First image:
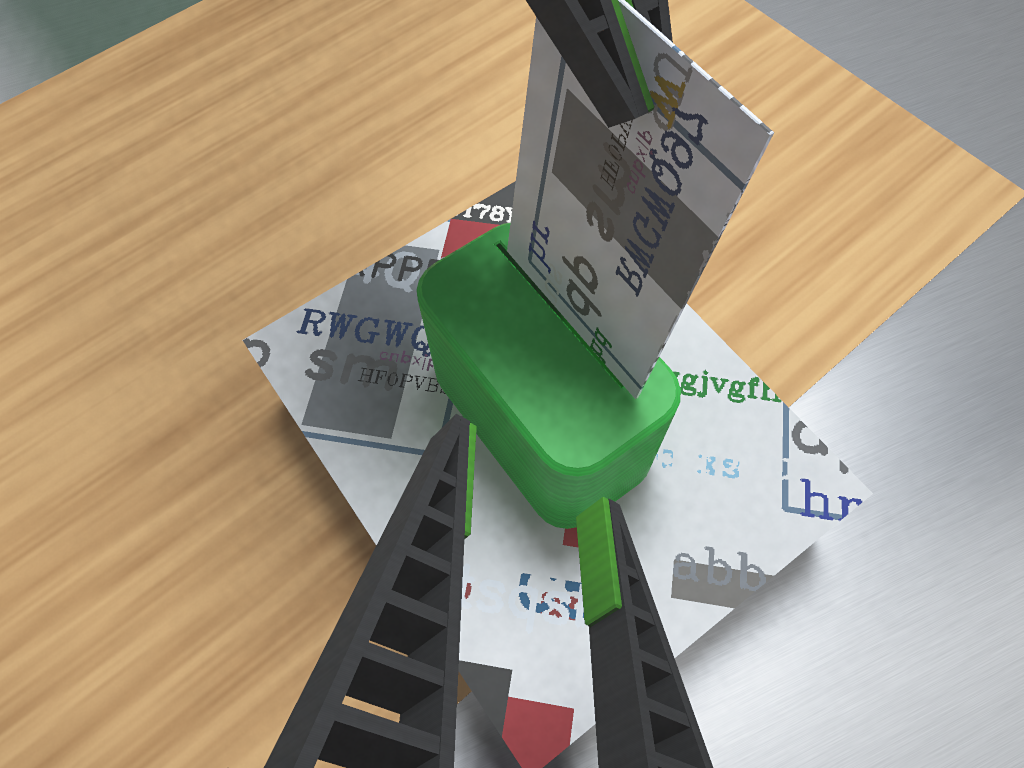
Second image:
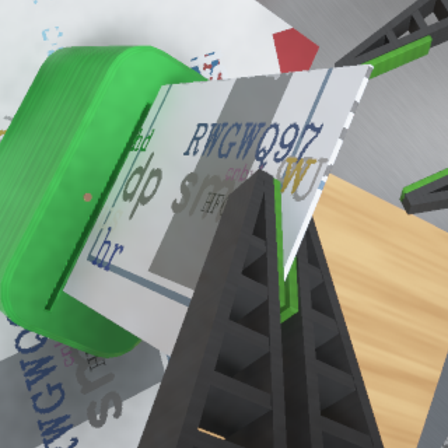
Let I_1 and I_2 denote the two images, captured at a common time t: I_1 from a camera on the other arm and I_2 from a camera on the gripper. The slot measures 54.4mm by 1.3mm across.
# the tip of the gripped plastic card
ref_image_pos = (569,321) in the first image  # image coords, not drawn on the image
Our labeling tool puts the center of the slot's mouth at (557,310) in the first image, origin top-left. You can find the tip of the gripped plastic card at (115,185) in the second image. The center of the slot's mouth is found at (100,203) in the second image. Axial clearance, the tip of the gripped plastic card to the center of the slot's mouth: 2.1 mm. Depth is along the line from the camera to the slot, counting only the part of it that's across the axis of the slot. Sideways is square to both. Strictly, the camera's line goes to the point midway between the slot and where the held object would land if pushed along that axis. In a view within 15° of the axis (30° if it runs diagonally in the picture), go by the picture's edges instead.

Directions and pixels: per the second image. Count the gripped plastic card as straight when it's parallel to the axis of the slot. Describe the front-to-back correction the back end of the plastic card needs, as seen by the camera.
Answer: Leaning away from the camera
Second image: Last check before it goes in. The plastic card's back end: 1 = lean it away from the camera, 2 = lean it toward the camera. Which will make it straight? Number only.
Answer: 1
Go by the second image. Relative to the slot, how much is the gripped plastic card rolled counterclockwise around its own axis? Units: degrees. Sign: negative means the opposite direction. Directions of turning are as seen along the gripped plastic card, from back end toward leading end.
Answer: 0
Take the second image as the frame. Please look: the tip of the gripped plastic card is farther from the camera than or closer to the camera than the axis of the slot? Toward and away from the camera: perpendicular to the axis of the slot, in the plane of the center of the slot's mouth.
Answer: Farther
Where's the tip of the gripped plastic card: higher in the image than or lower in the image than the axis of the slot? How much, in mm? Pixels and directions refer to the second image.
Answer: 5.2 mm higher
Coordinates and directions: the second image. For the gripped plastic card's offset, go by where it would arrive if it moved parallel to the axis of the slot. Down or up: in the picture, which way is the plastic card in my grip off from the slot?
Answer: up
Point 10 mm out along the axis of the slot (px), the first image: (559,290)
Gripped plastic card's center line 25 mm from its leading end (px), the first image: (585,262)
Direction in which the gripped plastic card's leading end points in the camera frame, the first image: [-0.08, 0.47, 0.88]
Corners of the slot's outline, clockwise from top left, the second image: (146,105), (150,108), (52,307), (47,305)
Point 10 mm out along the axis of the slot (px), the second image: (117,210)
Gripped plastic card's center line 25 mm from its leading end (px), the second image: (154,192)
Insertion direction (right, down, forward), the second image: [-0.54, -0.04, 0.84]
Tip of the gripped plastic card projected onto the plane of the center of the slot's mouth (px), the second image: (111,184)
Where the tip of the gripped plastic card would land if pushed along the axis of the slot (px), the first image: (569,325)
